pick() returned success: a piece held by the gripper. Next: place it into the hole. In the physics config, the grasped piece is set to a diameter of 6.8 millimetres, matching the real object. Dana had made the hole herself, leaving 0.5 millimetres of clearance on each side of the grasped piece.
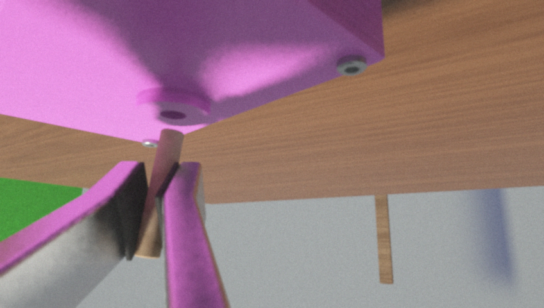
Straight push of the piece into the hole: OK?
Not yet. Swing the piece's back end 7° right, pivoting on its tip. Then guide it straight in.

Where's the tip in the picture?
[172, 131]

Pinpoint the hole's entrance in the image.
[173, 115]

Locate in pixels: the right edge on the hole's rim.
[186, 116]

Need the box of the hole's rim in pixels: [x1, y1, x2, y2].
[159, 110, 186, 119]

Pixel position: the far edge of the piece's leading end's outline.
[172, 134]

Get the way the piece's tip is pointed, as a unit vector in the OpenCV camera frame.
[0.13, -0.96, 0.23]

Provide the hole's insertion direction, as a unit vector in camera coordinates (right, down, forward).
[0.01, -0.97, 0.23]

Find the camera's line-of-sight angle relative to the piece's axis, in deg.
76

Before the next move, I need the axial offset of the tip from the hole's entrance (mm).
5.2

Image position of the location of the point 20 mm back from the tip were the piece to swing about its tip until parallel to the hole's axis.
[167, 199]

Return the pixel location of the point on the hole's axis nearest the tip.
[172, 131]

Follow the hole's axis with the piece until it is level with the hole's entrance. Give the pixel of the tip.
[174, 115]
